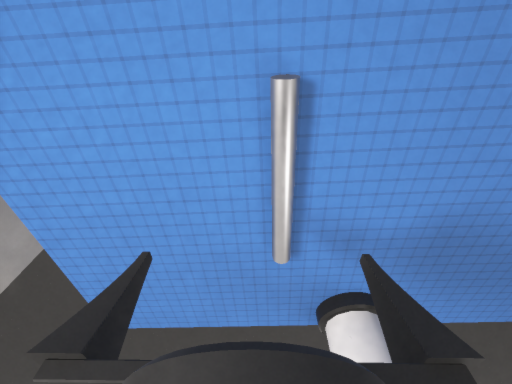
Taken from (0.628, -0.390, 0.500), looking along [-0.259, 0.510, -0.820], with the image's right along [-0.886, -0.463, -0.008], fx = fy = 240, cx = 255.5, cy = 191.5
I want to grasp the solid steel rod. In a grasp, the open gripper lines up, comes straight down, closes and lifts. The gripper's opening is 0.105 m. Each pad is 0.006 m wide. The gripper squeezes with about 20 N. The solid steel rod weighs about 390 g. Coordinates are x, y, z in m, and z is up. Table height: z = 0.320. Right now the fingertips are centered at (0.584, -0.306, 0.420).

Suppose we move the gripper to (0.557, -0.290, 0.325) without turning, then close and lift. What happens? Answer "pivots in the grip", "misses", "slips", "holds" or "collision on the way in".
holds
